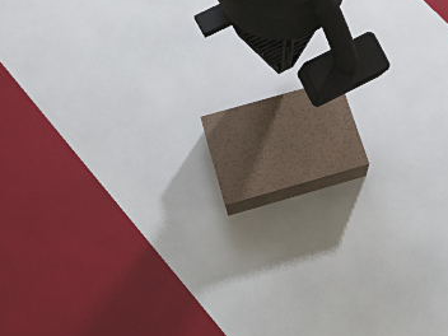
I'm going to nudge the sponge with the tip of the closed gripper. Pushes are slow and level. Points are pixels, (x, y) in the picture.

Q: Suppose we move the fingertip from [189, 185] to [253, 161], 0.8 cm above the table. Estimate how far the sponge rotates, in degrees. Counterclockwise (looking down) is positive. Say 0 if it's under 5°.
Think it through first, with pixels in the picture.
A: In the picture, it goes mostly right.
The center of mass is at [284, 146].
The push's line passes through the center of mass.
Pushing right, through the center of mass, slides it with almost no turn.
Answer: 0
